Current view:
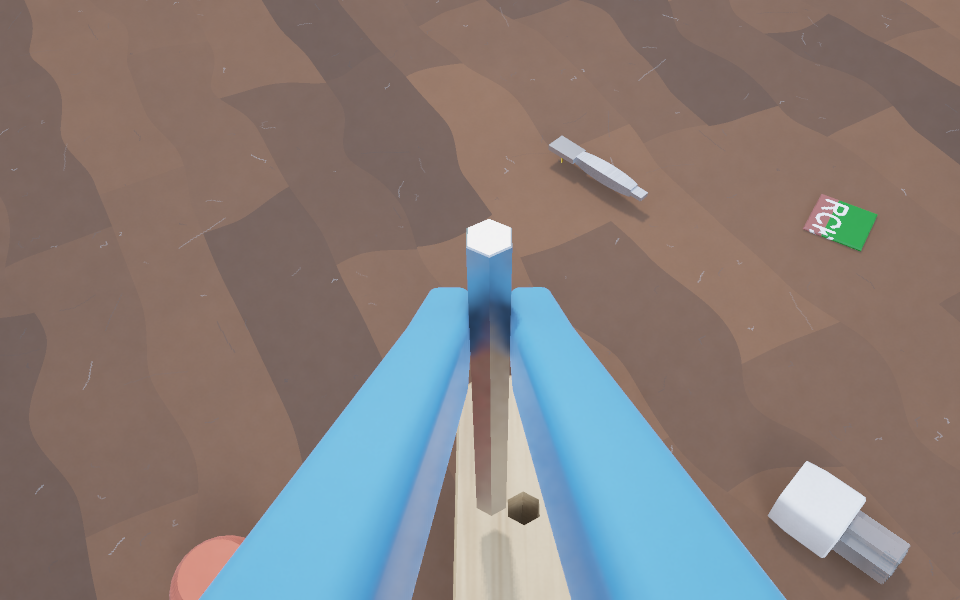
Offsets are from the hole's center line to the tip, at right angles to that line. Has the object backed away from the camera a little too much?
No

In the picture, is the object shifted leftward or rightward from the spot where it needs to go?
It's shifted leftward.

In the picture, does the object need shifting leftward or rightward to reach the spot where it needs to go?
It needs shifting rightward.

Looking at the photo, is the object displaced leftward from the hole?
Yes
